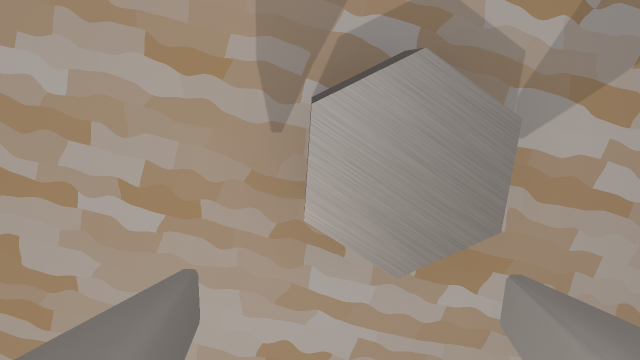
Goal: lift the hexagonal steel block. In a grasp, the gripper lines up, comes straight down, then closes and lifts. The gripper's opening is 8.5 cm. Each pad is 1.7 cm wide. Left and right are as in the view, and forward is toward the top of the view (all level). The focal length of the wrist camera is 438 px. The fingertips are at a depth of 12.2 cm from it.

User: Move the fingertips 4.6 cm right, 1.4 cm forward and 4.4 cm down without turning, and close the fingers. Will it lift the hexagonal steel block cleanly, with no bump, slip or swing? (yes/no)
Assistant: no

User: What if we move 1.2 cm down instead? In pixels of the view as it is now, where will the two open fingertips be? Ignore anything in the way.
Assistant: (208, 276) and (486, 280)

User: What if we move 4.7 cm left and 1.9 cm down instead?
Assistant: (63, 267) and (332, 271)

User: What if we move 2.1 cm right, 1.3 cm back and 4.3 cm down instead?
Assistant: (285, 267) and (505, 271)
